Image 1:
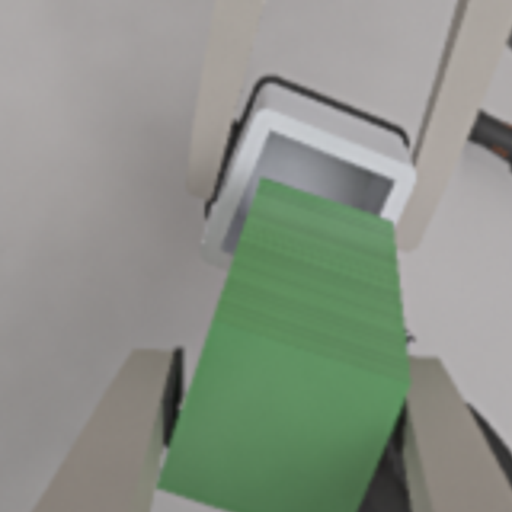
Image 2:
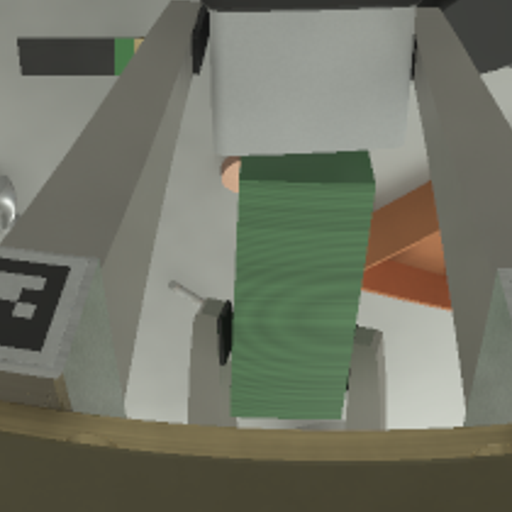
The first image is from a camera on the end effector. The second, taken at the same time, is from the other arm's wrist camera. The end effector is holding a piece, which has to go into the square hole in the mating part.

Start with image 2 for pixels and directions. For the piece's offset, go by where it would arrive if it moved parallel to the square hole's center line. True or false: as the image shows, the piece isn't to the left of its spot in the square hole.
True
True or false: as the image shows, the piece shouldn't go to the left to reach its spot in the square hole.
False
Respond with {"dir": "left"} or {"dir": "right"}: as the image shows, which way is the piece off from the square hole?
{"dir": "right"}
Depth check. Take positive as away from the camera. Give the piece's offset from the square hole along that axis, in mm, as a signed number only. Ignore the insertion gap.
+5
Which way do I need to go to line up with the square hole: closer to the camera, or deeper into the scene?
Closer to the camera.
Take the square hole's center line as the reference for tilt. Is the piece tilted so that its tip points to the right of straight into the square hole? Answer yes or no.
yes
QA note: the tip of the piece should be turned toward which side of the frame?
Left
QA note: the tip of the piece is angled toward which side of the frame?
Right
